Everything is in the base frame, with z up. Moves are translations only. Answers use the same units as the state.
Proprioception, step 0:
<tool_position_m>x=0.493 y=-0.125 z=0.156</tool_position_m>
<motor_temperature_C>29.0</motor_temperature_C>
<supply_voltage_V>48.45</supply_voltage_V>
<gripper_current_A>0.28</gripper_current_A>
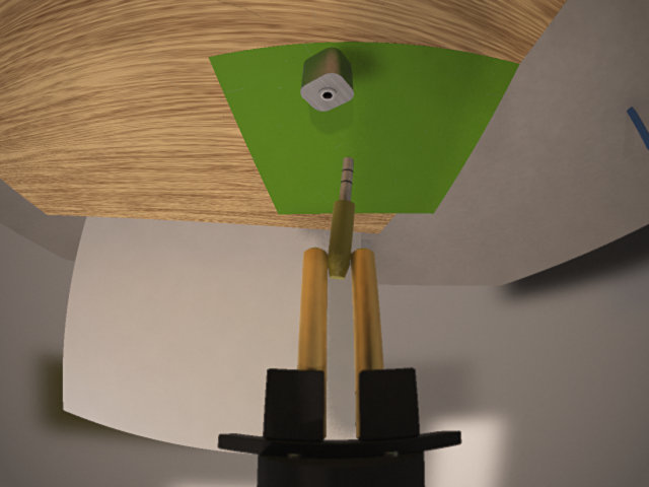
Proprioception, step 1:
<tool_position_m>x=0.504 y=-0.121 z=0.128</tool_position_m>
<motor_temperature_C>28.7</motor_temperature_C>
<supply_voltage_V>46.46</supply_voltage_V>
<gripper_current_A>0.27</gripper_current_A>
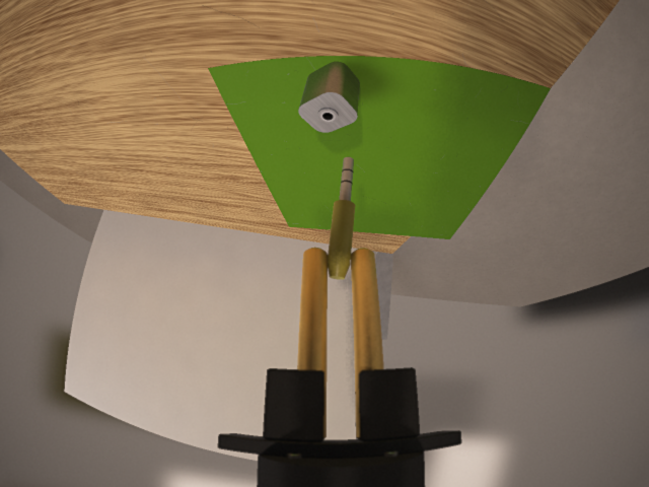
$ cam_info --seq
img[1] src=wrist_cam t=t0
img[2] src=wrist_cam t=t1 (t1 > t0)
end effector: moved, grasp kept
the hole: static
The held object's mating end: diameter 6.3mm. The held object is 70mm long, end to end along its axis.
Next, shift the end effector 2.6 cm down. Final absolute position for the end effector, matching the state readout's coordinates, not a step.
x=0.504 y=-0.121 z=0.102

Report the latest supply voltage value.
46.46 V
